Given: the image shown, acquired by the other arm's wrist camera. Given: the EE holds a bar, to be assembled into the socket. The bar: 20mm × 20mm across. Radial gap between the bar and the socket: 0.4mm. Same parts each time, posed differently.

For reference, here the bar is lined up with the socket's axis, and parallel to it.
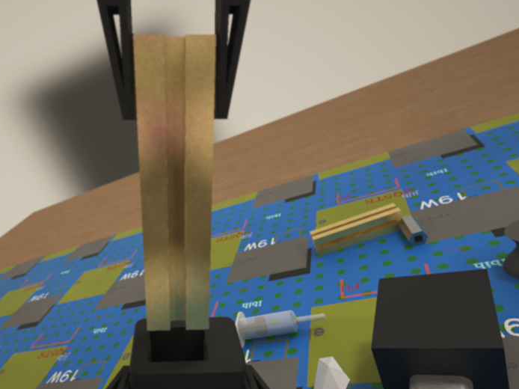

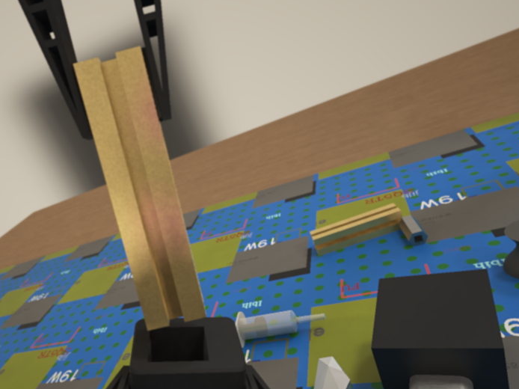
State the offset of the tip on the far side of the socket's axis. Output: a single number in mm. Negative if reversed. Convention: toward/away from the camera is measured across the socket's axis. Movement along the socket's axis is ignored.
+2
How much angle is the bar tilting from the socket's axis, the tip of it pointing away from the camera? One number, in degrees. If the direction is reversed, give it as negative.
-11.6
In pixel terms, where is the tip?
(177, 313)
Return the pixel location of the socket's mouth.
(177, 343)
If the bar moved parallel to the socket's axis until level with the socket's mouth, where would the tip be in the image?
(177, 339)

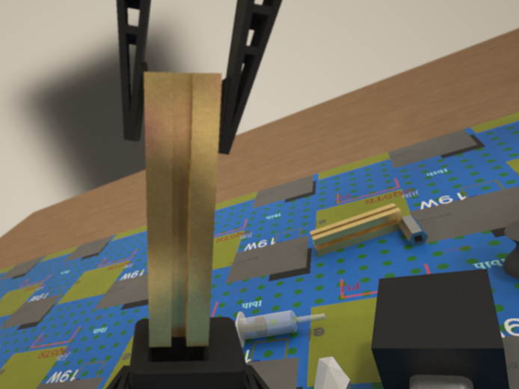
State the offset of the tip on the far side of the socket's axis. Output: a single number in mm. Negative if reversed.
+3
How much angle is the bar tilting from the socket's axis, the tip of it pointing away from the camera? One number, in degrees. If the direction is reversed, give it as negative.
+0.1
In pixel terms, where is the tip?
(177, 329)
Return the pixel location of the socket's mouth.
(177, 343)
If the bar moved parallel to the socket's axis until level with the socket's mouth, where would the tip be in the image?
(177, 339)

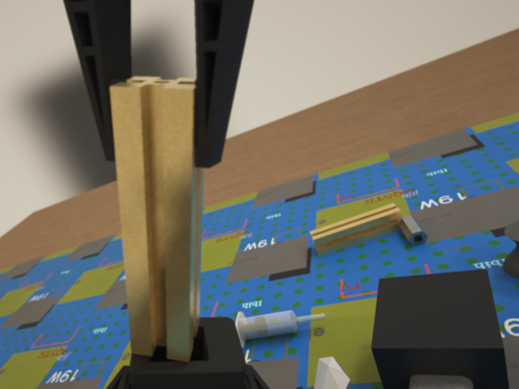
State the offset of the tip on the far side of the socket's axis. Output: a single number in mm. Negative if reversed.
0
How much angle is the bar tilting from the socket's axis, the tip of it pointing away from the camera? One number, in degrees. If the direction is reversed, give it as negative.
+6.9
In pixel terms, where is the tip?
(166, 337)
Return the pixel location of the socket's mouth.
(177, 343)
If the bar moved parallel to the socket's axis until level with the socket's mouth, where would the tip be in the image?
(166, 343)
